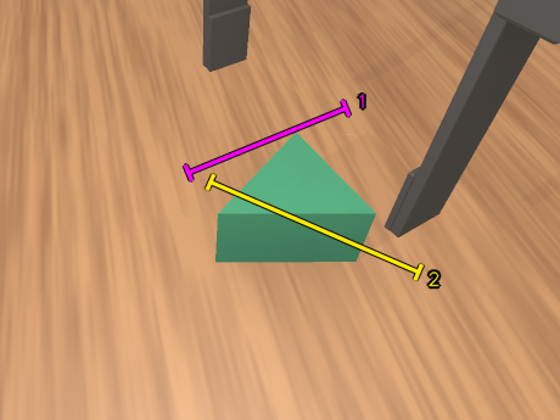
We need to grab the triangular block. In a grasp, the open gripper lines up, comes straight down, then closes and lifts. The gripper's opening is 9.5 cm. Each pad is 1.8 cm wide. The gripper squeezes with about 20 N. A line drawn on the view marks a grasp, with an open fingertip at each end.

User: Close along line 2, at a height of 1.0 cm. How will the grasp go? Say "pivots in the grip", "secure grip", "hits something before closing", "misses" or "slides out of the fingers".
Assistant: secure grip
